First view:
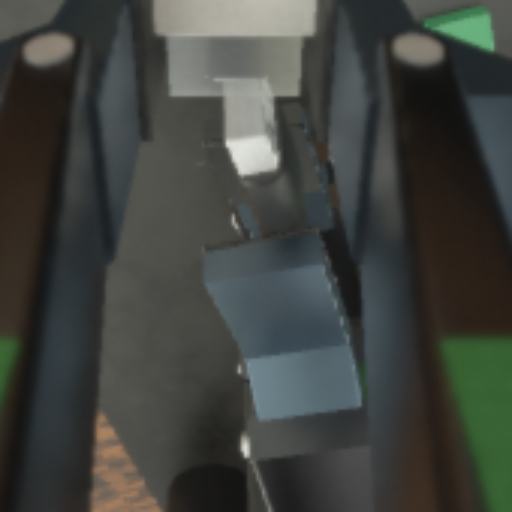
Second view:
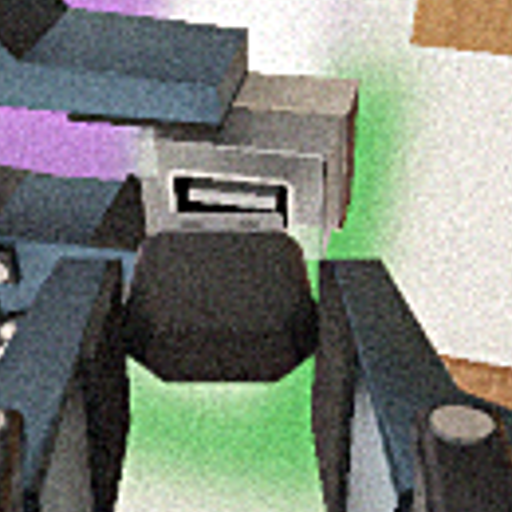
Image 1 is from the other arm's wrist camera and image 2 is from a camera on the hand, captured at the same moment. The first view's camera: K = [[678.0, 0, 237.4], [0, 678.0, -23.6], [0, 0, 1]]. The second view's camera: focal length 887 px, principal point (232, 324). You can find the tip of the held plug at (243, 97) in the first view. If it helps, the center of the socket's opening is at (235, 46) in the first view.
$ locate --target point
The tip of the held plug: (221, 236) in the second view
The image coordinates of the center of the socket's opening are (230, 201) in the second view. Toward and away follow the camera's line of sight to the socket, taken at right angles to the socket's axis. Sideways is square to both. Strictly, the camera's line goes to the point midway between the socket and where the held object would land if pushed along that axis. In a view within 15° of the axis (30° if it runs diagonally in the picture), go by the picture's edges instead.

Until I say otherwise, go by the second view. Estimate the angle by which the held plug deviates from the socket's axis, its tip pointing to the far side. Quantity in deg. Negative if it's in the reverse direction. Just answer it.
20
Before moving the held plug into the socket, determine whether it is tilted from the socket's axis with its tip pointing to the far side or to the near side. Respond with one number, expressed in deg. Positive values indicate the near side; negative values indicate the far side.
-20
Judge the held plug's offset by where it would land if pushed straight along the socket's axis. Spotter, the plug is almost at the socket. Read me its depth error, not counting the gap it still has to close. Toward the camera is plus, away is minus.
+1.9 mm
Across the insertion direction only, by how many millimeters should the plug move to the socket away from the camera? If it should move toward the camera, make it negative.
+1.9 mm
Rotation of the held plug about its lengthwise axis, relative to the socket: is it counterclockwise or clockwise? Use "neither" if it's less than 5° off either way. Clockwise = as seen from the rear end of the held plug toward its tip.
neither
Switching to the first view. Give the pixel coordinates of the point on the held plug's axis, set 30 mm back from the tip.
(279, 189)
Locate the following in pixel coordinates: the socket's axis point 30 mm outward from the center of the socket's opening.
(235, 184)
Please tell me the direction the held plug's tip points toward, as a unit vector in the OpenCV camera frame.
[-0.25, -0.74, -0.62]
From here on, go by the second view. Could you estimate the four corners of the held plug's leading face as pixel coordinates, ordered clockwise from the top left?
(159, 212), (282, 212), (281, 259), (161, 259)
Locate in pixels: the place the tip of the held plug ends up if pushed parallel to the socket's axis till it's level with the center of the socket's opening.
(240, 195)
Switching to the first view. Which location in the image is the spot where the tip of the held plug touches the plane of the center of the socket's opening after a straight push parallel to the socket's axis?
(243, 42)
